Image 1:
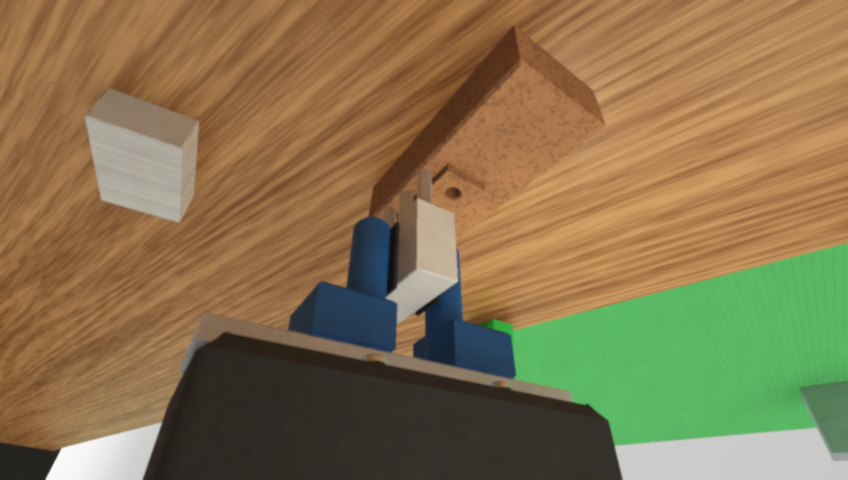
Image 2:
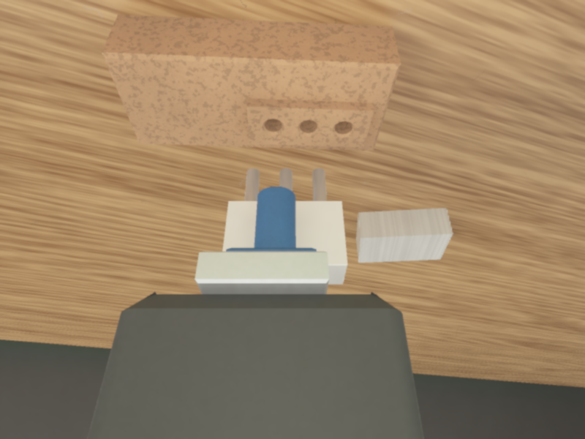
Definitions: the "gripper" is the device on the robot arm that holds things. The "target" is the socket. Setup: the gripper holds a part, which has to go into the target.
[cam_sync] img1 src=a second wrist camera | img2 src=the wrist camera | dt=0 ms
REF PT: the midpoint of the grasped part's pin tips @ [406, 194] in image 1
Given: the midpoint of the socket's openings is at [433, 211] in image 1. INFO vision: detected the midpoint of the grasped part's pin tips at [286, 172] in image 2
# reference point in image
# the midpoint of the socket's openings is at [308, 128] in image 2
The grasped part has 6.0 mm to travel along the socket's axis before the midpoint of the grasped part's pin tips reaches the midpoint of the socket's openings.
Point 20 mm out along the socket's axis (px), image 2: [309, 174]
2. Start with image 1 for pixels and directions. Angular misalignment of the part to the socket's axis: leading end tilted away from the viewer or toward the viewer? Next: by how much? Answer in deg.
2 degrees toward
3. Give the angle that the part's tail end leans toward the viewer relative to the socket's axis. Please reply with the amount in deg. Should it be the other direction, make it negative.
-2
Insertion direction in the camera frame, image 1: [0.04, -0.80, 0.60]
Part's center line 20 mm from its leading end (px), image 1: [404, 240]
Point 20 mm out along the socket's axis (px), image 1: [431, 253]
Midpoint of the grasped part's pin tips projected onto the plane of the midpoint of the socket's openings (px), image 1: [407, 182]
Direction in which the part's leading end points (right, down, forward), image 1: [0.00, -0.82, 0.58]
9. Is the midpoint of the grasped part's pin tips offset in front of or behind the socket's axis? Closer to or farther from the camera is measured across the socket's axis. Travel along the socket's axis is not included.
In front
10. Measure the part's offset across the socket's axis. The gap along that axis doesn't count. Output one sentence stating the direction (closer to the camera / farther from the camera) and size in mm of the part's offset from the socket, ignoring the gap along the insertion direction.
The part is 14.9 mm closer to the camera.
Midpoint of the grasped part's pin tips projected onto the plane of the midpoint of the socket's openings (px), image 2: [286, 160]
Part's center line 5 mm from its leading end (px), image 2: [285, 182]
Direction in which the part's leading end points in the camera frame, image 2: [0.00, -0.82, 0.58]
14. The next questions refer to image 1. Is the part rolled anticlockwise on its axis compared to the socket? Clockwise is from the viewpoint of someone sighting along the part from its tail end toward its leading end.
Yes
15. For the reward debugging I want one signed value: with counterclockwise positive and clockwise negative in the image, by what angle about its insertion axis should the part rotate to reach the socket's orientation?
-2°
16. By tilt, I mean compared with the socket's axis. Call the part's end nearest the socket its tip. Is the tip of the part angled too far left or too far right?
Too far left
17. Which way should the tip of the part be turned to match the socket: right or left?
Right
